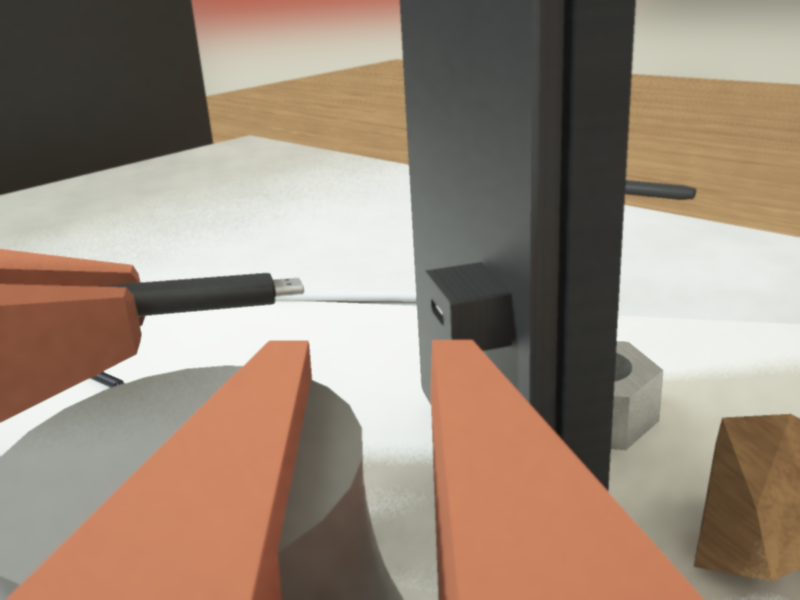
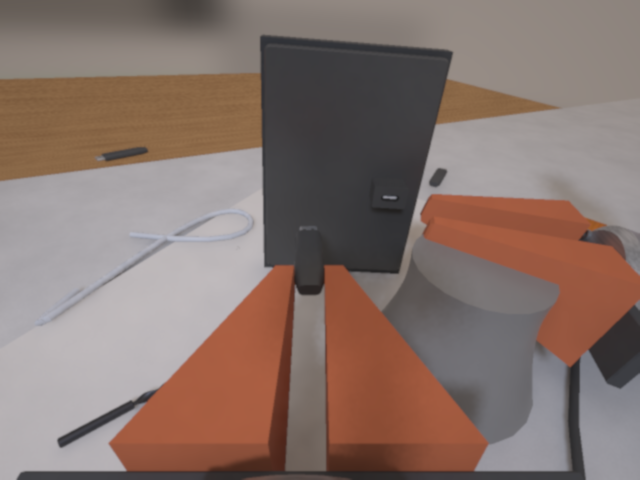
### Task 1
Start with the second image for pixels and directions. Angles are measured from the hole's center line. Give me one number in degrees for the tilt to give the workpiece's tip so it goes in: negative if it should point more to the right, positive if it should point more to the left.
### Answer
-3°

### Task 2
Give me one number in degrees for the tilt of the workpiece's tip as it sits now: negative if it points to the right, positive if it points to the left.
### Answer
+3°

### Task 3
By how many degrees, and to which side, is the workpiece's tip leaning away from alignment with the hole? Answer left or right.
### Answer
3 degrees, left

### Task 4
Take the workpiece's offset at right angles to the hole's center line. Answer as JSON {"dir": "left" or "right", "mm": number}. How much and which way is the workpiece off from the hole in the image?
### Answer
{"dir": "left", "mm": 41.9}

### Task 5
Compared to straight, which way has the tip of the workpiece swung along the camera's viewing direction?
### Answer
Away from the camera

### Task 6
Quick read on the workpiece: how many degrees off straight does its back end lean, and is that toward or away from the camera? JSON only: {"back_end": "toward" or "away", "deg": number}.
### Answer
{"back_end": "toward", "deg": 4}
